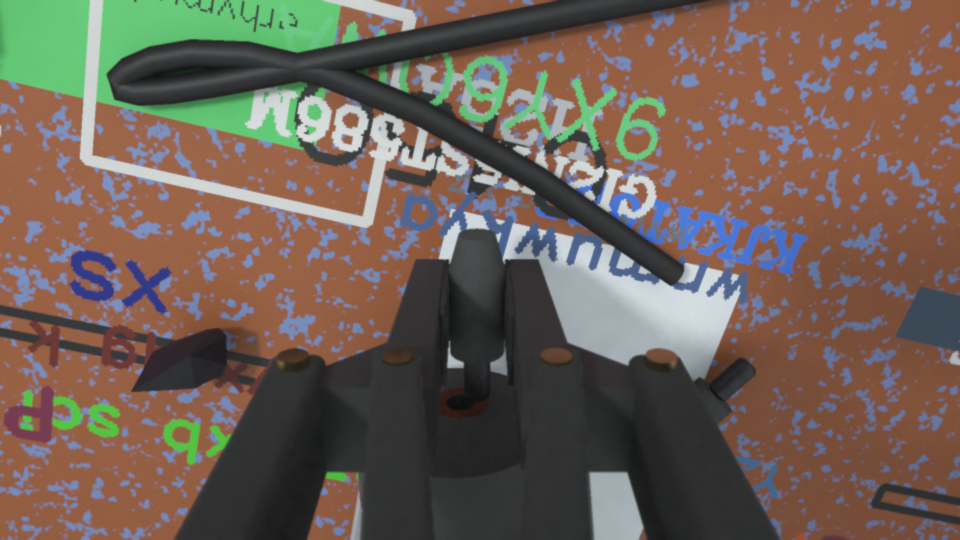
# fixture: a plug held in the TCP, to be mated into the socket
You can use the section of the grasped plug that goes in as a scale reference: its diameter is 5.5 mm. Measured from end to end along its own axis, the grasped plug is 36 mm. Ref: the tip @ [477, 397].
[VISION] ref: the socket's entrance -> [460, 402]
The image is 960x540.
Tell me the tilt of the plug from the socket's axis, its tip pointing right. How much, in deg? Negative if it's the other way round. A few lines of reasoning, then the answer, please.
Tip at [477, 397]
30 mm back along its center line: [477, 263]
If it were straight, that would be at [477, 263]
The difference has a component of 0.0 px right
At about 5.16 px/mm, that's 0.0 / 5.16 = 0.0 mm
Its tail end leans asin(0.0 / 30) = 0° that way
=> 0
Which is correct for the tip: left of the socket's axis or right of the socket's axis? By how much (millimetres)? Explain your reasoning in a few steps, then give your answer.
Tip at [477, 397], socket at [460, 402]
Gap along the axis ≈ 2.3 mm
Pushed straight in, it lands at [477, 407]
Its miss has a component of 16.4 px right
Scale that way ≈ 4.75 px/mm
Offset = 16.4 / 4.75 = 3.5 mm
=> Right, 3.5 mm
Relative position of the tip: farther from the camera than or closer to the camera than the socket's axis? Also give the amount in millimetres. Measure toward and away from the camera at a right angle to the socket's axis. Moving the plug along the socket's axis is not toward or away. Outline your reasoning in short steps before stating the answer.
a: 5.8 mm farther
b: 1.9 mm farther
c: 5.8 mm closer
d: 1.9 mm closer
Tip at [477, 397], socket at [460, 402]
Gap along the axis ≈ 2.3 mm
Pushed straight in, it lands at [477, 407]
Its miss has a component of 4.8 px closer to the camera
Scale that way ≈ 2.56 px/mm
Offset = 4.8 / 2.56 = 1.9 mm
=> d
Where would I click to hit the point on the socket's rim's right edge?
[475, 402]
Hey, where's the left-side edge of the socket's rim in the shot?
[445, 402]
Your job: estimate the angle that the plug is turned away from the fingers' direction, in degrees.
90 degrees
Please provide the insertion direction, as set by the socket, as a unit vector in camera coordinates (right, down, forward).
[0.00, 0.93, 0.38]
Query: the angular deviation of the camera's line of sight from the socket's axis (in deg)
58 degrees
